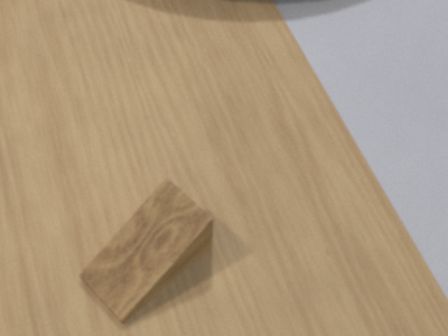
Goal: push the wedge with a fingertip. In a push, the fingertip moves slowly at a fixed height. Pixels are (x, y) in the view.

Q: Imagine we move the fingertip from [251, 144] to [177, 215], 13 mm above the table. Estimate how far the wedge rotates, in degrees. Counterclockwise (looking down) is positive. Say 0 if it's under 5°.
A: 0
